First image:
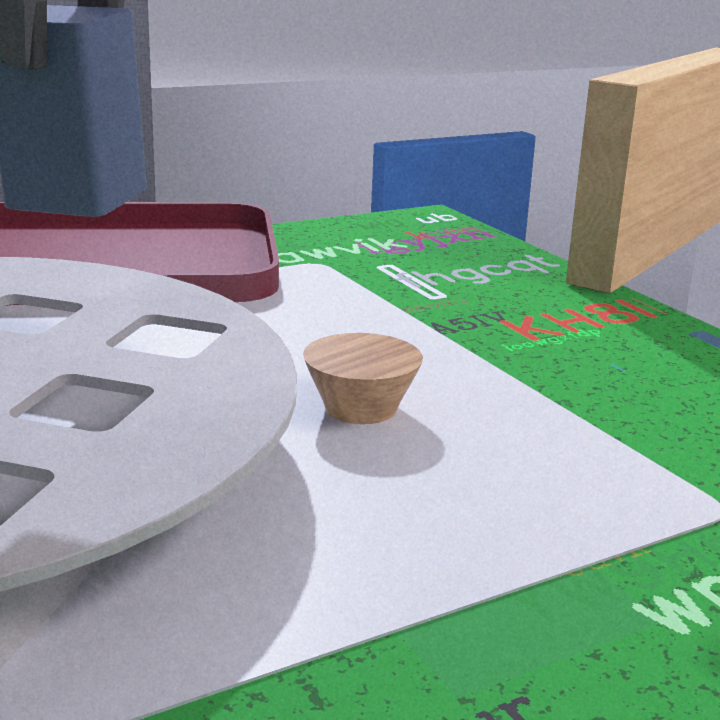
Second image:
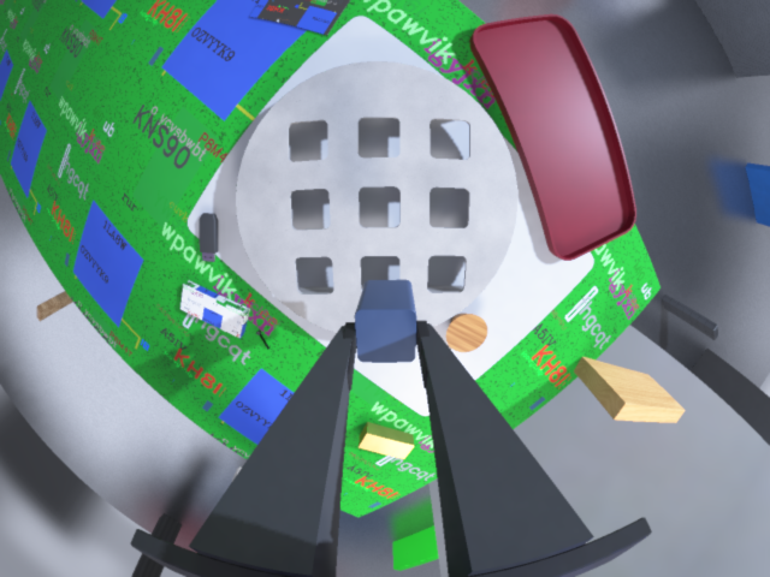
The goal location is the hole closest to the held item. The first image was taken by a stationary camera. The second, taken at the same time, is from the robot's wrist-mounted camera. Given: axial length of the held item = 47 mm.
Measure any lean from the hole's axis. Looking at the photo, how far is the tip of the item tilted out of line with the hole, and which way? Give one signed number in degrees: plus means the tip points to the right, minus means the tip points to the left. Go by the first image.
2°
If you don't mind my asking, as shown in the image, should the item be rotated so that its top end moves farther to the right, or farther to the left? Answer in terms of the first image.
Its top end should move 2° farther to the right.
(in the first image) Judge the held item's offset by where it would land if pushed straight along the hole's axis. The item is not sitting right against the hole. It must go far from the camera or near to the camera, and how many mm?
Near to the camera, by 4.8 mm.
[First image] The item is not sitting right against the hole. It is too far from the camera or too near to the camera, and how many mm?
Too far from the camera, by 4.8 mm.
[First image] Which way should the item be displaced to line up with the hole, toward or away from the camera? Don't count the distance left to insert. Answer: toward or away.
toward
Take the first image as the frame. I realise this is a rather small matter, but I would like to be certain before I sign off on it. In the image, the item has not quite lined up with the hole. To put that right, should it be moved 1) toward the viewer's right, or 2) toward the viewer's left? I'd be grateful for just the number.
2
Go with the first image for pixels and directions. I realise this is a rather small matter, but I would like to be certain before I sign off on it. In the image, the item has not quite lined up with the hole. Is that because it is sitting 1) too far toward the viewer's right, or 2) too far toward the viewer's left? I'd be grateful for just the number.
1
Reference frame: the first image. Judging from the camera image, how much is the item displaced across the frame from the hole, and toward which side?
2.3 mm toward the right
